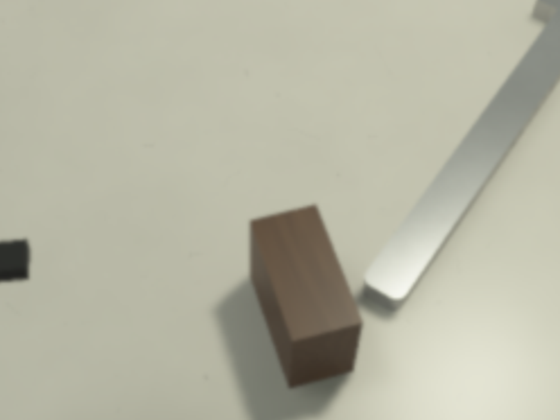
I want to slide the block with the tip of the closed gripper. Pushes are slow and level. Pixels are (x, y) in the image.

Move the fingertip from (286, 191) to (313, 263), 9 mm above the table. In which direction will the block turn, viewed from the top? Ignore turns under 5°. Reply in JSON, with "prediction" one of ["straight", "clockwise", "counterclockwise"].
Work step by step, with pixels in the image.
In the image, it goes mostly down.
The center of mass is at (302, 297). Projected to the push's height, it's at (300, 313).
The push's line passes right of the center of mass.
Pushing down, right of the center of mass, turns it clockwise.
Answer: {"prediction": "clockwise"}
